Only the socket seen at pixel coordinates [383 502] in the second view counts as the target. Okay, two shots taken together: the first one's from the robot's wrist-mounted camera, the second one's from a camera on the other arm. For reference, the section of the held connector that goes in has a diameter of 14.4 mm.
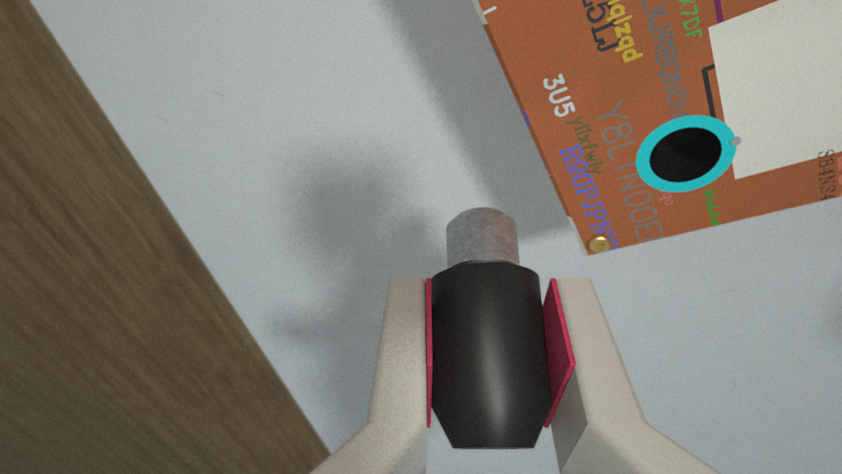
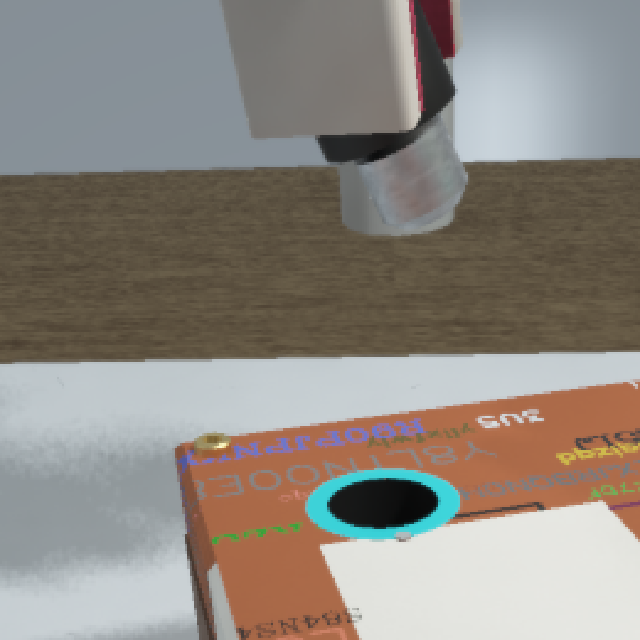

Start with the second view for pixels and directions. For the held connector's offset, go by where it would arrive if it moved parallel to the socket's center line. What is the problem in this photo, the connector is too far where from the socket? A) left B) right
B
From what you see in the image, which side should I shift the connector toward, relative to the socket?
The left
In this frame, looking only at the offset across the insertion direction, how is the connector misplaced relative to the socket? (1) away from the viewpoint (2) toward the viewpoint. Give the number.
1
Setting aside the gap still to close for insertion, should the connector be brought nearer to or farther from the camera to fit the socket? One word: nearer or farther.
nearer
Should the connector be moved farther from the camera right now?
No
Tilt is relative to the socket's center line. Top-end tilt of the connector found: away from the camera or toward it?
The top end is tilted 4° toward the camera.
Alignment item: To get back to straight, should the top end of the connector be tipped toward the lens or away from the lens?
The top end should be tipped 4° away from the lens.
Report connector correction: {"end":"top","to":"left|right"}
{"end":"top","to":"right"}
